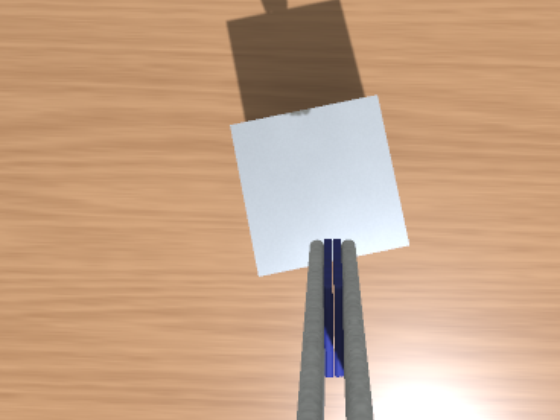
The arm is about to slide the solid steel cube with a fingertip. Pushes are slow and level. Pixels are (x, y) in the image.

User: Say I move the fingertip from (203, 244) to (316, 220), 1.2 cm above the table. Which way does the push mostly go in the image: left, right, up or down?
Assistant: right

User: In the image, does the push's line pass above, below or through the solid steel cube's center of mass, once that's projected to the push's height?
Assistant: Below it

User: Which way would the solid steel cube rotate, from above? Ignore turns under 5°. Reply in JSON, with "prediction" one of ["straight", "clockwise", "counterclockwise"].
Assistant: {"prediction": "counterclockwise"}
